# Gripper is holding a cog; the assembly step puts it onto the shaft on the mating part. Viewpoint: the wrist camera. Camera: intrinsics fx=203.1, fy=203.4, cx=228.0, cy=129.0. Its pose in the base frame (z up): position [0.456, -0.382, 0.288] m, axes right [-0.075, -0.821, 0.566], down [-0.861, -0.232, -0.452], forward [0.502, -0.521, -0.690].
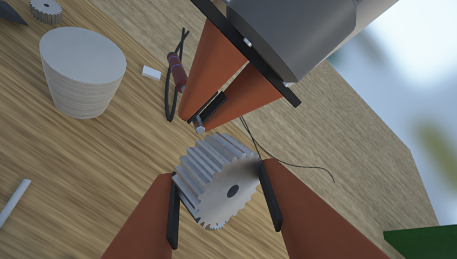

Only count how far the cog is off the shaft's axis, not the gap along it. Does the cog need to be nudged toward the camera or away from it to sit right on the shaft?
Away from it
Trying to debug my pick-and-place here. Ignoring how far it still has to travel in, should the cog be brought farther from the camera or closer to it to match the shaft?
Farther
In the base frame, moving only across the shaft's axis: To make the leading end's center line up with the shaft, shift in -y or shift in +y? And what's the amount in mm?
4.8 mm -y
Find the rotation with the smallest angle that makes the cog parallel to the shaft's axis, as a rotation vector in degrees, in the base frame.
[-7, -13, -14]
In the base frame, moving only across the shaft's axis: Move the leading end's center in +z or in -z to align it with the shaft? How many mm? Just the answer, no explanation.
1.2 mm -z
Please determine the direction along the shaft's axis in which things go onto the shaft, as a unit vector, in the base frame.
[0.89, 0.00, -0.45]
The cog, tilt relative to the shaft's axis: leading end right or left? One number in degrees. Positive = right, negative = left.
-20
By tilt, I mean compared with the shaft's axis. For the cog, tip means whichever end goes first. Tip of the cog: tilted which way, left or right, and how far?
20° to the left
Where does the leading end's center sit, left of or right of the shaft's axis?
Left
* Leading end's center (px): (207, 167)
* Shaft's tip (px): (200, 131)
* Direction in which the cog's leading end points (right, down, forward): [-0.63, -0.43, 0.65]
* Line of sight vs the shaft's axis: 38°
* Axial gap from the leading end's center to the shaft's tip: 32.6 mm
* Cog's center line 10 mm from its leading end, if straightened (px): (213, 183)
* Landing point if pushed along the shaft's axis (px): (194, 127)
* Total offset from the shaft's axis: 4.9 mm
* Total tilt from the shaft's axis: 20°
